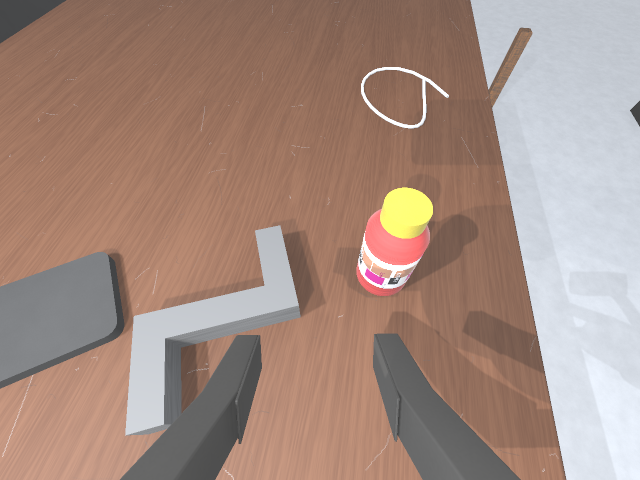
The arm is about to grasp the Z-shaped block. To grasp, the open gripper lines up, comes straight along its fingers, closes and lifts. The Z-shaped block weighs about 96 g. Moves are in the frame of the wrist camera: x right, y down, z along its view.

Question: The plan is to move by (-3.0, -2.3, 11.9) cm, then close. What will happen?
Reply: It's held firmly, and lifts cleanly.

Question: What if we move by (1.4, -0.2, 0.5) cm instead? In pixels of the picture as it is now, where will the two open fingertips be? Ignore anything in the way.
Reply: (298, 342) and (405, 341)

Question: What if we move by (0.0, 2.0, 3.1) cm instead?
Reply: (273, 368) and (361, 367)

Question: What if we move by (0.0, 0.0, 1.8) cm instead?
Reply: (269, 336) and (365, 335)

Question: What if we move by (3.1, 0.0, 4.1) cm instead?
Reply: (336, 321) and (418, 320)
